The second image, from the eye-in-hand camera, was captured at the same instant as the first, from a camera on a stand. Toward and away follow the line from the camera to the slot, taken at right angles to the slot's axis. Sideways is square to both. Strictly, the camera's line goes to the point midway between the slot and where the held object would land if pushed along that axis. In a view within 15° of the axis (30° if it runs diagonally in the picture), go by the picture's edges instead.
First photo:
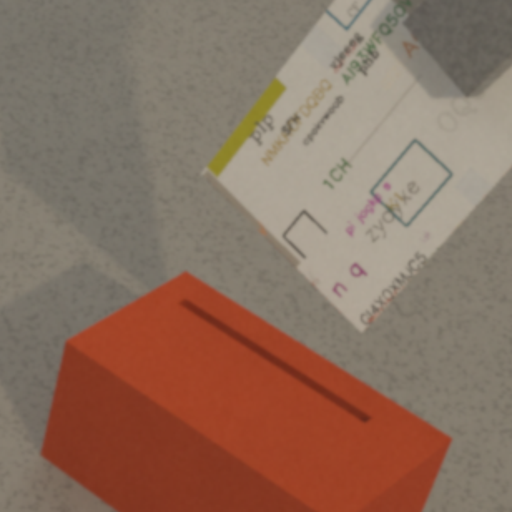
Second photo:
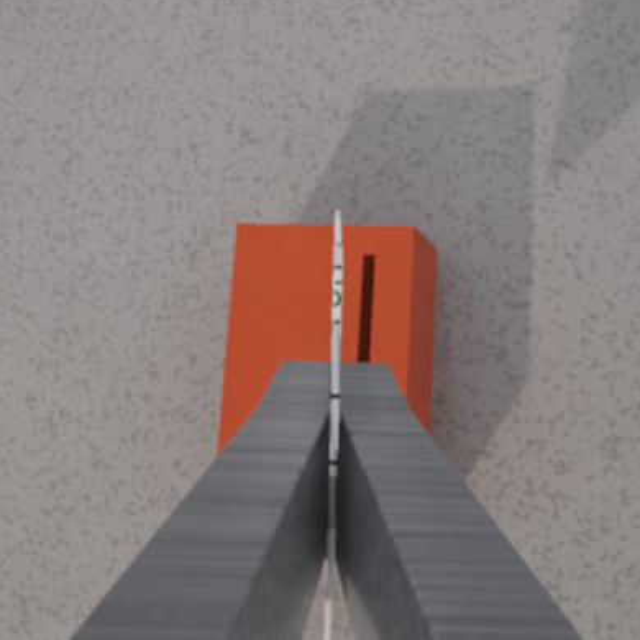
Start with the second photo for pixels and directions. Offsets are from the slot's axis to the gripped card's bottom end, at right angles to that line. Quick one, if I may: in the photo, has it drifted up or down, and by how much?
Up, 6.3 mm
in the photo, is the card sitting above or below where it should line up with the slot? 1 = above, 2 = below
1
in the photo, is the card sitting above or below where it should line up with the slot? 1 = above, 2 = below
1
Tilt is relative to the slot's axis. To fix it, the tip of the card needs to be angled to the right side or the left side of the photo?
It needs to be angled to the right side.
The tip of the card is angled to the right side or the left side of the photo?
It is angled to the left side.
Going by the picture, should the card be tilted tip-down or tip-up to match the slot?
tip-down
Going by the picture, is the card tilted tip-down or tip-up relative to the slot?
tip-up
